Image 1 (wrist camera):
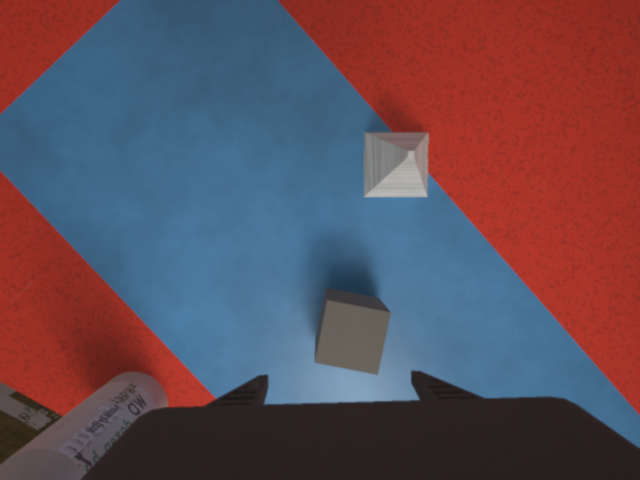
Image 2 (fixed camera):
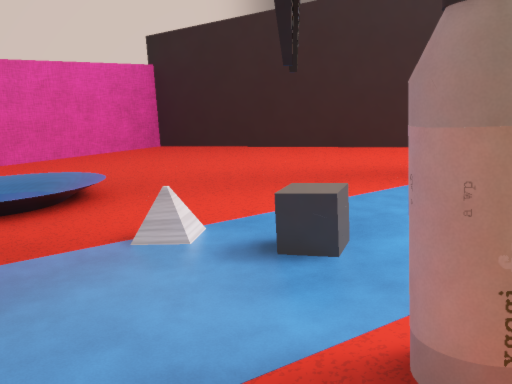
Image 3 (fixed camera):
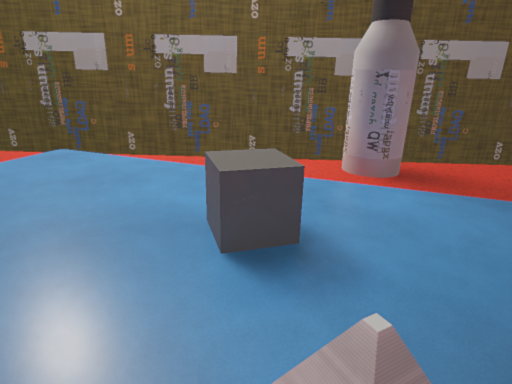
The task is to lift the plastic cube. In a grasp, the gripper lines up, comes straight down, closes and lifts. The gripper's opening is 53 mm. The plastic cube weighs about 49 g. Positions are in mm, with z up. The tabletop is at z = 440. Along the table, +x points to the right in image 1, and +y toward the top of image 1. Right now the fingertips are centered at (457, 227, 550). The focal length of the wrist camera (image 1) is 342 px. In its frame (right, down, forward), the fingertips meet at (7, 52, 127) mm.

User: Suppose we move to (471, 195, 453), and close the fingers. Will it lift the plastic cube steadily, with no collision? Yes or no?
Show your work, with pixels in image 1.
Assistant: Open fingertips: (311, 359) and (391, 357)
Their height above the table: 13 mm
Way in: clear.
The fingers overlap it by 25 mm from their tips.
They only catch its edge, so the first finger pushes it aside.
Answer: No
